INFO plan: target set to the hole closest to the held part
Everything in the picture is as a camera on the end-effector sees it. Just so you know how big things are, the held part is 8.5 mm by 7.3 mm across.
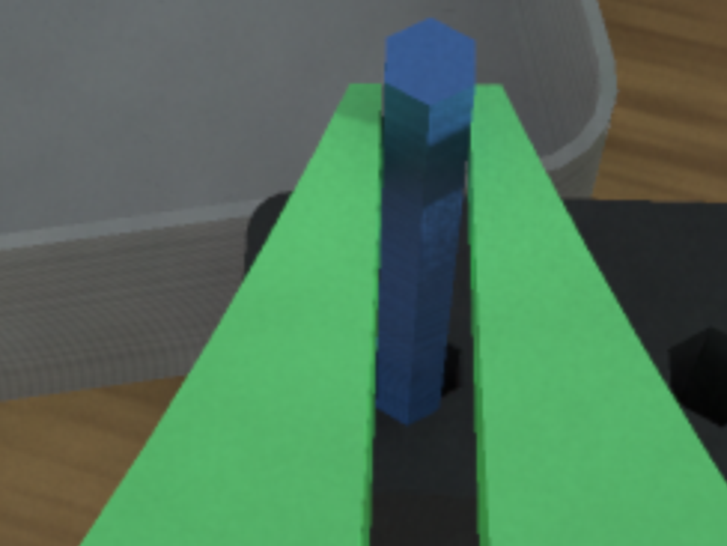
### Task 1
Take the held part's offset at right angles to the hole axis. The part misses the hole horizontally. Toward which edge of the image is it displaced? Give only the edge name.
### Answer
left
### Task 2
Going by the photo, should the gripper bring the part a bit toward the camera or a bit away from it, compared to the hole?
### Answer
A bit away from the camera, 3.6 mm.
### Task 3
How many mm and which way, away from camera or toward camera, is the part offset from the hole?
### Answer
3.6 mm toward the camera.
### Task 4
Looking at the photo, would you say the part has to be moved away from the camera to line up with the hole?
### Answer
Yes
